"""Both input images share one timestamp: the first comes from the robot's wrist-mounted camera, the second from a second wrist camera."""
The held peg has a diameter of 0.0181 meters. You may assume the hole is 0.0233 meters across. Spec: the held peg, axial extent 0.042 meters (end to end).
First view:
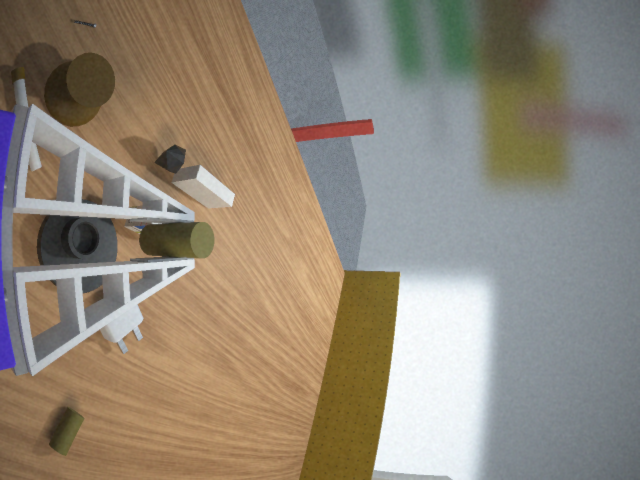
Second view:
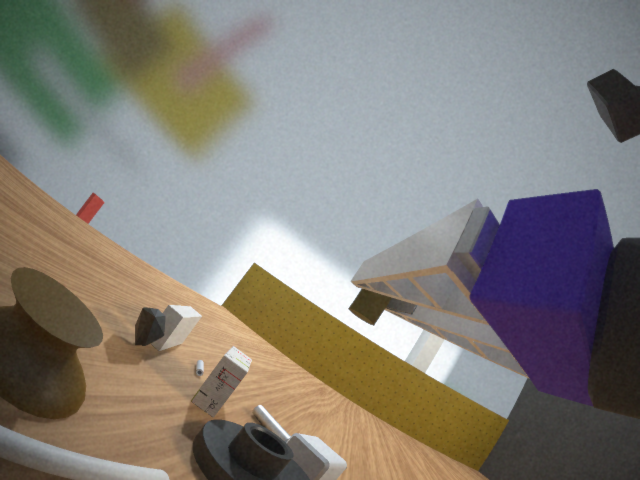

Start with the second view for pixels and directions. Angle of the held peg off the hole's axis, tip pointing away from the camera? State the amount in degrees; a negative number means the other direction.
0
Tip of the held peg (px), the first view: (151, 239)
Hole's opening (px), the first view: (86, 238)
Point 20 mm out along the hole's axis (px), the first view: (97, 238)
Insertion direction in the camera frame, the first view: [-0.94, 0.00, 0.33]
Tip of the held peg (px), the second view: (361, 317)
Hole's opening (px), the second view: (269, 440)
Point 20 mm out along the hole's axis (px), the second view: (289, 414)
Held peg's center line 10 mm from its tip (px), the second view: (370, 302)
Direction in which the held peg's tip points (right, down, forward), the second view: [-0.57, 0.77, -0.28]
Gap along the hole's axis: 89 mm
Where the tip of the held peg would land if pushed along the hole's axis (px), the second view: (270, 440)
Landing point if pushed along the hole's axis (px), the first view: (86, 239)
